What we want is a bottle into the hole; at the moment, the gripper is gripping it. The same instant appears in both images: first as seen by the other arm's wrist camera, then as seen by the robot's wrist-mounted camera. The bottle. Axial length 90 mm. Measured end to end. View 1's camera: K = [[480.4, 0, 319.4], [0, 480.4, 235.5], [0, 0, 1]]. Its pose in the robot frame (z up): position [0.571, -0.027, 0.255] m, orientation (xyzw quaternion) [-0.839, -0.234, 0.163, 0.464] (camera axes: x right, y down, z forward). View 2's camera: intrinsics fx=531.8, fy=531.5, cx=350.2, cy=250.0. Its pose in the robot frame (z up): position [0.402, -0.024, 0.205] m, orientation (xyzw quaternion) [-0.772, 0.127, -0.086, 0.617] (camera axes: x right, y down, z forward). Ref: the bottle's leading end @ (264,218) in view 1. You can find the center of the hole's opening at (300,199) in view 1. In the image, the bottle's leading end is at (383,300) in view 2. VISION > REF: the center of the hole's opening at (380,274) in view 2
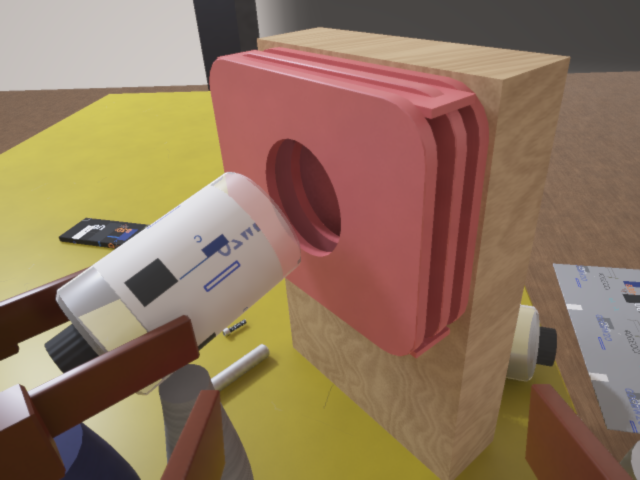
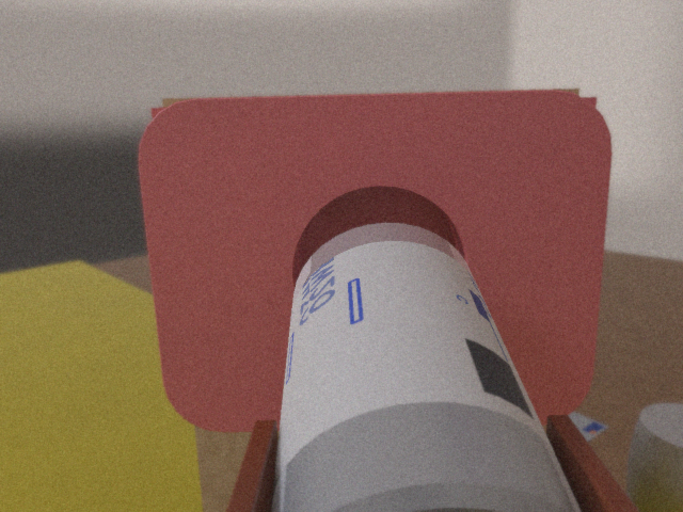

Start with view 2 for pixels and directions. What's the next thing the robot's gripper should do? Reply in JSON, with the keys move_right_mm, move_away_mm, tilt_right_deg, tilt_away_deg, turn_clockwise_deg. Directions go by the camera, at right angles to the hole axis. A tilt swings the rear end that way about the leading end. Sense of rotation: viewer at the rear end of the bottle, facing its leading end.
{"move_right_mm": 0.4, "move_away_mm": -2.1, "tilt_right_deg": 0, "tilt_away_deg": -16, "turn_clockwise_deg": 0}

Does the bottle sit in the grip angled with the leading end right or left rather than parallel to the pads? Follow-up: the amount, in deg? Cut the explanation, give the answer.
left, 2 deg
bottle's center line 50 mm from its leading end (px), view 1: (164,295)
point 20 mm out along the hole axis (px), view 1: (262,215)
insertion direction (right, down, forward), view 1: [0.78, -0.36, 0.52]
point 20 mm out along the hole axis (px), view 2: (383,293)
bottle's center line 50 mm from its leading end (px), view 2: (408,448)
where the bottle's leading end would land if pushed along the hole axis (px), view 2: (380,280)
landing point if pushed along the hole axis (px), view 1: (300,203)

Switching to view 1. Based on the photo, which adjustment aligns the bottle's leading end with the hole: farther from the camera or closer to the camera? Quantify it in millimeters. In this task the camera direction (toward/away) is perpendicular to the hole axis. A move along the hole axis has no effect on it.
closer, 1.1 mm
